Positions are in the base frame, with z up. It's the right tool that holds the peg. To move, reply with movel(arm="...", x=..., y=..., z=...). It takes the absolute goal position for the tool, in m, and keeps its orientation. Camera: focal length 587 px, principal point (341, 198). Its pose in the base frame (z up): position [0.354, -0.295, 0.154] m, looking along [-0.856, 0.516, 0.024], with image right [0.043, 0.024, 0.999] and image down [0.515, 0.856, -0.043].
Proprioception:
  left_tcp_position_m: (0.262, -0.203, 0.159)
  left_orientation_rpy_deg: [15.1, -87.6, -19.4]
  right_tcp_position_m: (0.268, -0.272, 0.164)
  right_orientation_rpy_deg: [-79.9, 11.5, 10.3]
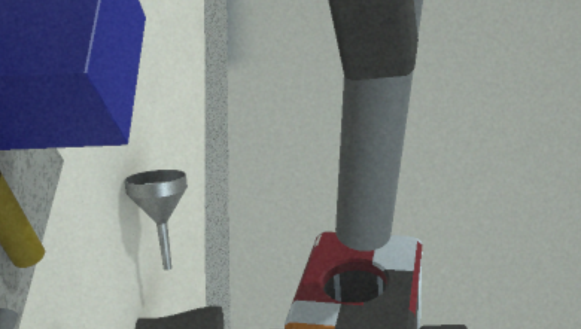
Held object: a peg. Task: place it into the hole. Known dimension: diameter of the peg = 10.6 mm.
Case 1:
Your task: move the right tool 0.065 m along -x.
movel(arm="right", x=0.203, y=-0.272, z=0.164)
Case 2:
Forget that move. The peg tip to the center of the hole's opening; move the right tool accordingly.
movel(arm="right", x=0.270, y=-0.262, z=0.162)
